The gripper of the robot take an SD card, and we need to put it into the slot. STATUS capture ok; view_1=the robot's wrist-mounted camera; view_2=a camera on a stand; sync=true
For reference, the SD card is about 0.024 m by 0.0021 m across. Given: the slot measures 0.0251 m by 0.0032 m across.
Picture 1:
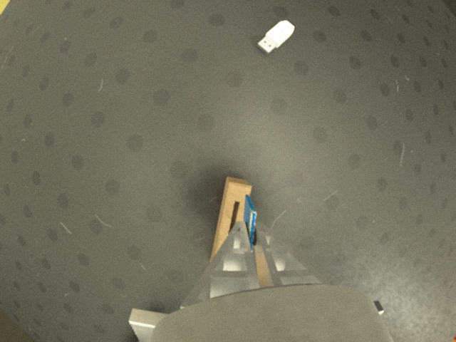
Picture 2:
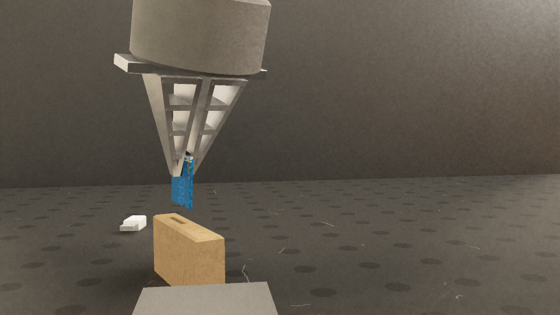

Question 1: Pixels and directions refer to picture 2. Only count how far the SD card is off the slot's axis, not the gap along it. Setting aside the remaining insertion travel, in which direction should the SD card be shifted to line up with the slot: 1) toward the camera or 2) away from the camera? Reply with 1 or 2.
1
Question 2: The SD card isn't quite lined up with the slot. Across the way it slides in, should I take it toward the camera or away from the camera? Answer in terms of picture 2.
toward
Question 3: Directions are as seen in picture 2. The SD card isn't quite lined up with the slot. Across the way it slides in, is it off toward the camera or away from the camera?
away
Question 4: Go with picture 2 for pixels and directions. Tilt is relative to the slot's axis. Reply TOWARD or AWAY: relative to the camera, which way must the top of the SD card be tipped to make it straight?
AWAY
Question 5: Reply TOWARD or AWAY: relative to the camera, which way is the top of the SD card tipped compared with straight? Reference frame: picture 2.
TOWARD
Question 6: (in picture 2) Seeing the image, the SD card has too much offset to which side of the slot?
The right
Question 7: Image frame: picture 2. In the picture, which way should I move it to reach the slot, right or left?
left
